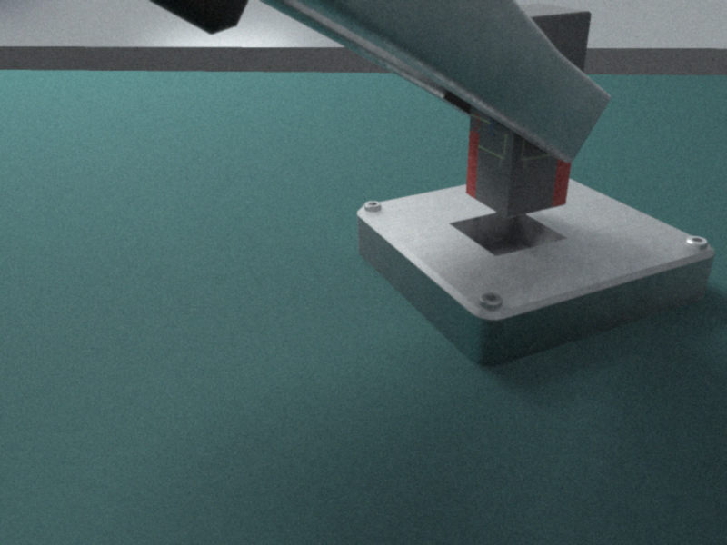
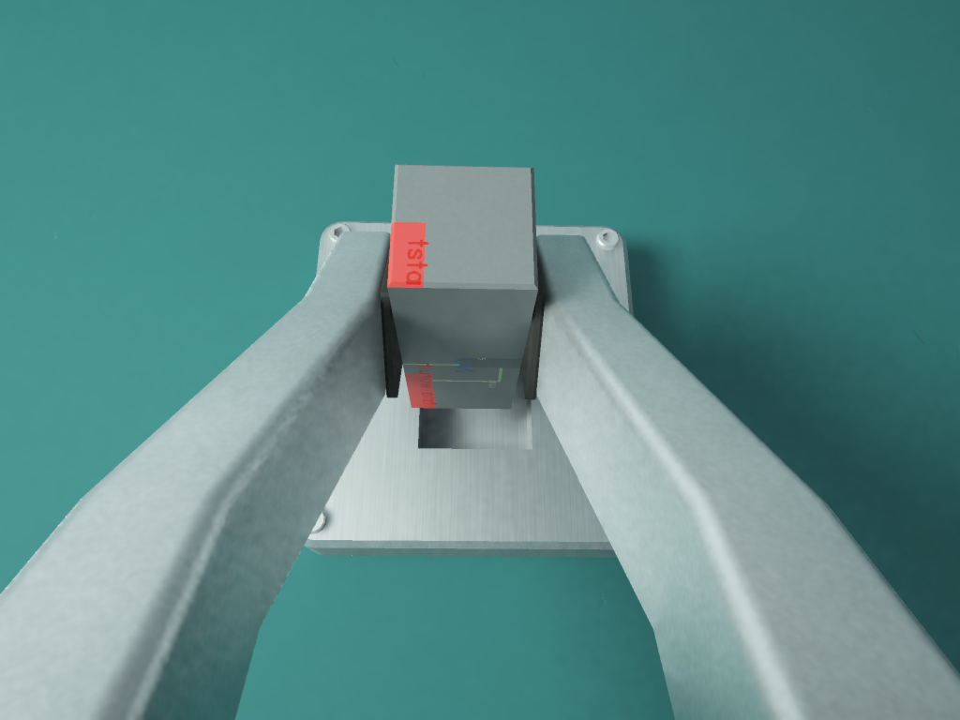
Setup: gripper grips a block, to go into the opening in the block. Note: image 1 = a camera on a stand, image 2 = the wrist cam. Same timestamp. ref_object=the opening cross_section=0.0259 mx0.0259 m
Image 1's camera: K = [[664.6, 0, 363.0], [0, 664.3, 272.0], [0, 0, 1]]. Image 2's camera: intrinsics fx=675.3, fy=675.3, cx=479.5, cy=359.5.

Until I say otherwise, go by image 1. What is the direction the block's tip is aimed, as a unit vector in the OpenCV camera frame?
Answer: [0.02, 0.88, 0.48]
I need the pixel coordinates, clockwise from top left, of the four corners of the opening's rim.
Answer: (448, 223), (515, 208), (567, 238), (495, 256)
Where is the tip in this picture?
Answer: (514, 200)
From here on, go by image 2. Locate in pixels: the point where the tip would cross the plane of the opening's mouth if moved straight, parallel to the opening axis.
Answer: (461, 376)
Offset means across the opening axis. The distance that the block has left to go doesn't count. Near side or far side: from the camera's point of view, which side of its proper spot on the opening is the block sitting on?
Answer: Far side
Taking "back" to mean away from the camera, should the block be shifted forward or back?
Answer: forward
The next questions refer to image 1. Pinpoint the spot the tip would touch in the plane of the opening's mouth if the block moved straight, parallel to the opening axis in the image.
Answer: (512, 223)
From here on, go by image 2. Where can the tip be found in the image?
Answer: (461, 363)
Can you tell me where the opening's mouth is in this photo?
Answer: (475, 395)
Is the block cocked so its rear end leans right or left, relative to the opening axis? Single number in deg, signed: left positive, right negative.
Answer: 0.0
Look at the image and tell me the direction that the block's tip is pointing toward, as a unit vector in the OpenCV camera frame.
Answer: [-0.03, 0.38, 0.92]
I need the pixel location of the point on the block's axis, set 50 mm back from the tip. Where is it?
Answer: (463, 242)
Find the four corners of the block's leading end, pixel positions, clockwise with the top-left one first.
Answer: (418, 321), (506, 323), (508, 407), (414, 406)
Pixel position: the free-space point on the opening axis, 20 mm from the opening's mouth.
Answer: (477, 362)
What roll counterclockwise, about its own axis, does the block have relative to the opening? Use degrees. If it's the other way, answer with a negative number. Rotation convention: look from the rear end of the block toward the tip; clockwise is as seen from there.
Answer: 0.0
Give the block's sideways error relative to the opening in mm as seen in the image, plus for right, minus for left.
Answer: -3.4 mm
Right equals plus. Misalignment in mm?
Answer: -3.4 mm
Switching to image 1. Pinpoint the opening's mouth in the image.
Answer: (506, 230)
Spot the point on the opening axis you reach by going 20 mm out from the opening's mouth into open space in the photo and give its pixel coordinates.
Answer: (511, 169)
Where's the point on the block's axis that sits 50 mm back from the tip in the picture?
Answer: (530, 31)
